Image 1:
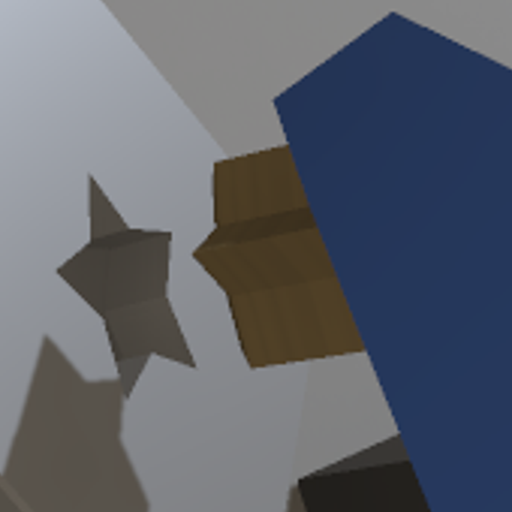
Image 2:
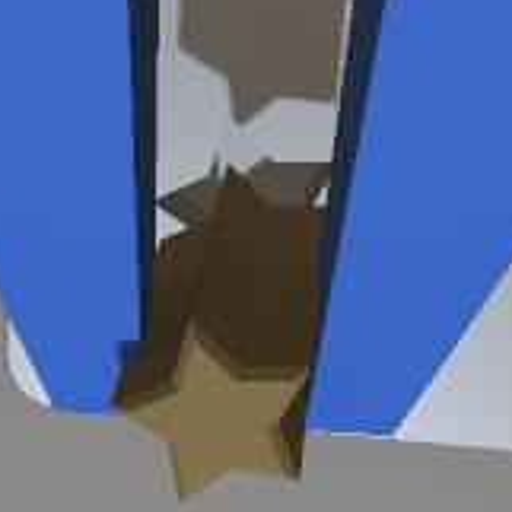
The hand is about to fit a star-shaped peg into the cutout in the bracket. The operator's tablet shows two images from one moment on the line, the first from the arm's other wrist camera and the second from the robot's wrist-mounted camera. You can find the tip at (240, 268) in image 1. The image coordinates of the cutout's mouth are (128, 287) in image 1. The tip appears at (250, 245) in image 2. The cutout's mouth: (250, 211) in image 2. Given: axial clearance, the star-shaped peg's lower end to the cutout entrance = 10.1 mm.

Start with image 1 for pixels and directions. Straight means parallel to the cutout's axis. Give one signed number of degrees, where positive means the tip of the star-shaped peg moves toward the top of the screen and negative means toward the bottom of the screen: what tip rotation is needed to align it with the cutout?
-3

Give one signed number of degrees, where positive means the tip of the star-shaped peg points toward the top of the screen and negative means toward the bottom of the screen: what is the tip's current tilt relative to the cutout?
3

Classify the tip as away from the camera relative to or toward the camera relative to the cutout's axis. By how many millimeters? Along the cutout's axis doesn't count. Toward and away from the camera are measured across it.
toward, 1 mm

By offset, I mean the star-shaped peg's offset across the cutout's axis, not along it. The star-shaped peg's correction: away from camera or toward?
Away from the camera.

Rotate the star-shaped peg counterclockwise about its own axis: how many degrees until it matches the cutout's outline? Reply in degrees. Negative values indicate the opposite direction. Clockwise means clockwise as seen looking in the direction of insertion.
-1

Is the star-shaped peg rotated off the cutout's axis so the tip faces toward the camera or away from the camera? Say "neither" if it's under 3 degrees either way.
neither

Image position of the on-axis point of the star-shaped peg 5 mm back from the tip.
(305, 255)

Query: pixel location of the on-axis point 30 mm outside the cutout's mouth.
(510, 185)

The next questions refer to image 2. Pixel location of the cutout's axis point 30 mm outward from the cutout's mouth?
(241, 373)

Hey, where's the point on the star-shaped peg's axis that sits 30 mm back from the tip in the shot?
(217, 418)

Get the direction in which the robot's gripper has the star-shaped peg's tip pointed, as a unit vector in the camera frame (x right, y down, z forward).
[0.08, -0.57, 0.82]

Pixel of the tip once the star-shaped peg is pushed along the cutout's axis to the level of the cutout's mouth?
(253, 197)

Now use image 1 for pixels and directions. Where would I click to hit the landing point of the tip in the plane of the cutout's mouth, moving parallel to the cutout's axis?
(124, 298)

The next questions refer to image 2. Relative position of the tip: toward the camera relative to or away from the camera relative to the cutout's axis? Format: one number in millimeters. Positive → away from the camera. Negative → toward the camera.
-1

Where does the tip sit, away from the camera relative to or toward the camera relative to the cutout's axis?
toward
